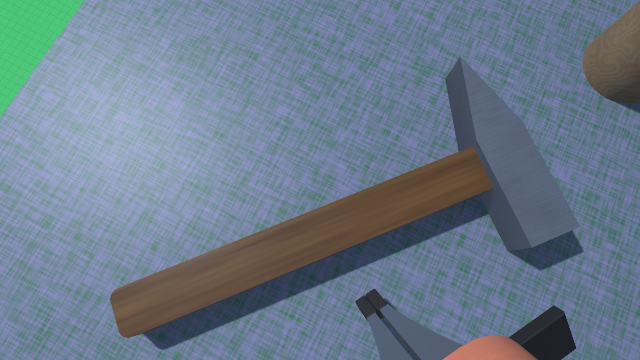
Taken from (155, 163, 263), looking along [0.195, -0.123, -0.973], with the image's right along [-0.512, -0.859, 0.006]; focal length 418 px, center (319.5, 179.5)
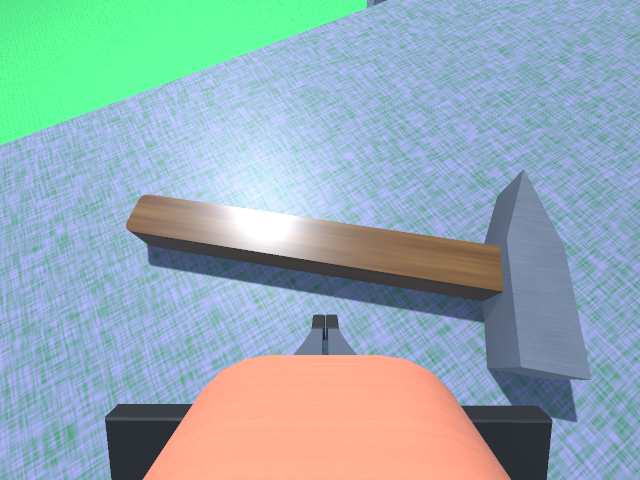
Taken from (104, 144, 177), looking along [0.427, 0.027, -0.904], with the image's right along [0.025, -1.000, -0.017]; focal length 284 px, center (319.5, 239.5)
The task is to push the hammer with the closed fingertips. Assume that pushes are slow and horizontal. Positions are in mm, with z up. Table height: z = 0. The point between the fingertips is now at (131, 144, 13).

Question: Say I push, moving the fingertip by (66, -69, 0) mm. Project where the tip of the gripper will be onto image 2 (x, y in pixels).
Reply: (432, 220)

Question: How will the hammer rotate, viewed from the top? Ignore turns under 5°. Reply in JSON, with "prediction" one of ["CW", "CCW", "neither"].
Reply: {"prediction": "CW"}
